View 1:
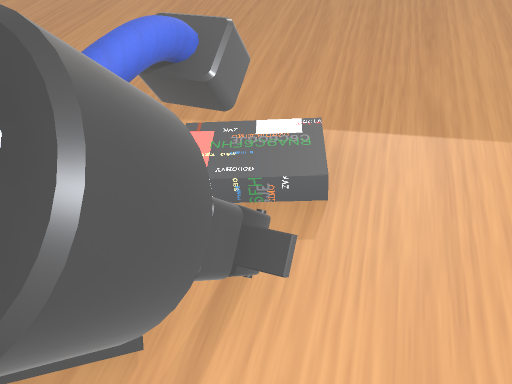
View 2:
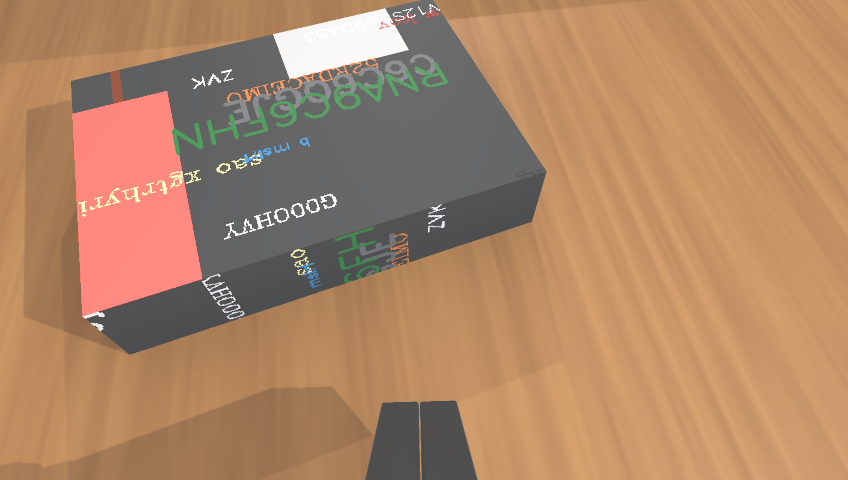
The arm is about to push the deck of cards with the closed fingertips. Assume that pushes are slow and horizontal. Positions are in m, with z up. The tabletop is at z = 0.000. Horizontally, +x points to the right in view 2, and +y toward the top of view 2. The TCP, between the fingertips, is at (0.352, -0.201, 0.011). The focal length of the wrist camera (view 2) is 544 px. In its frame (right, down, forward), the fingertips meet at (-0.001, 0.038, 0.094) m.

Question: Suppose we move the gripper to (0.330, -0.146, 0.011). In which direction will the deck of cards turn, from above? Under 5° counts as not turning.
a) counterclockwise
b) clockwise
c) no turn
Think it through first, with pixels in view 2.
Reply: The push goes from (420, 461) to (323, 205).
In view 2, it goes mostly up.
The center of mass is at (301, 151).
The push's line passes through the center of mass.
Pushing up, through the center of mass, slides it with almost no turn.
Answer: c
